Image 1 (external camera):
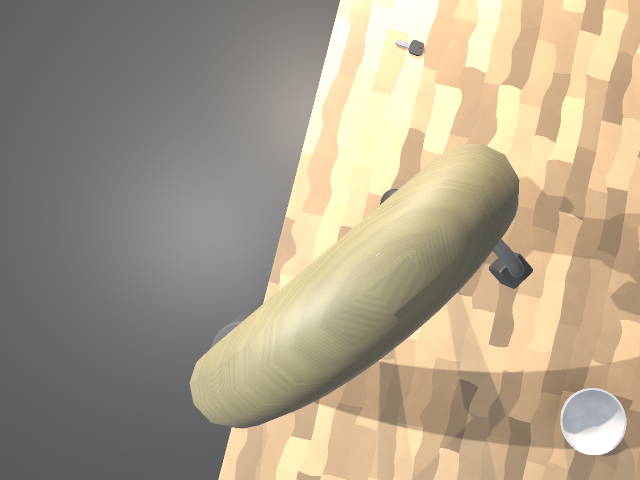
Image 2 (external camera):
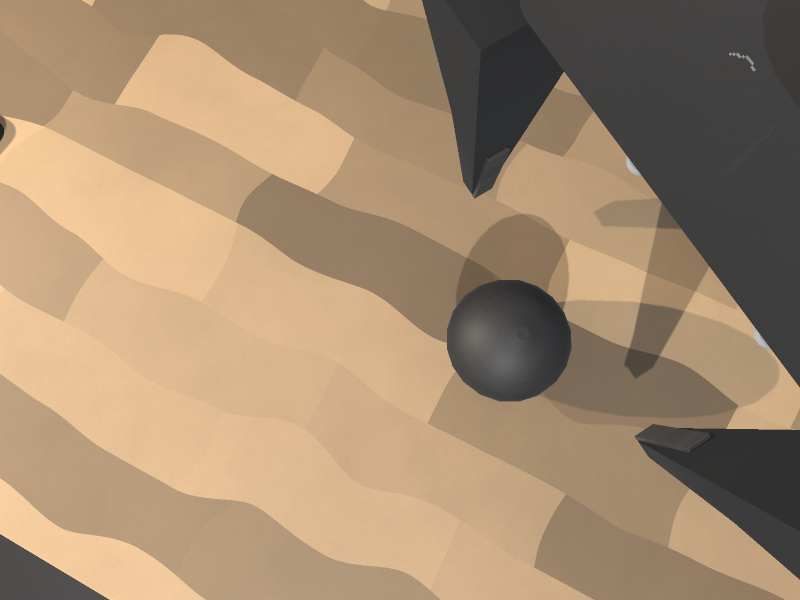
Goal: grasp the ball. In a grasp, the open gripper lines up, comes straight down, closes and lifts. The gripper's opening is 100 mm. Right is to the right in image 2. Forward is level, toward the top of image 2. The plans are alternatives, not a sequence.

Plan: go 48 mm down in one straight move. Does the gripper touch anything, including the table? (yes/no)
yes

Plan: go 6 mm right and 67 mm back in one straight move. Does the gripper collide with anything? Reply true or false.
true

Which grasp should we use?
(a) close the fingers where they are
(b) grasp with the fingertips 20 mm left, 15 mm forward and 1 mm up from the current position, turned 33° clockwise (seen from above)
(b)

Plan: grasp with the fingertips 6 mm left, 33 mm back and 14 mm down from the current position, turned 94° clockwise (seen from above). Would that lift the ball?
No

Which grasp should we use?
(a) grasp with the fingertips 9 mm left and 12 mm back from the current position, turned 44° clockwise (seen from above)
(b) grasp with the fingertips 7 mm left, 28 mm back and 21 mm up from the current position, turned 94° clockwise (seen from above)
(a)

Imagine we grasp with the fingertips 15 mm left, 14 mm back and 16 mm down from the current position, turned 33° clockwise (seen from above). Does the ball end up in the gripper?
Yes

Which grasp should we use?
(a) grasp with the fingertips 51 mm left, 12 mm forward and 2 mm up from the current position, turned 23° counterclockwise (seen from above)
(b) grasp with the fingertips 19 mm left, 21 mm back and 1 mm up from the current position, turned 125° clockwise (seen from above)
(b)
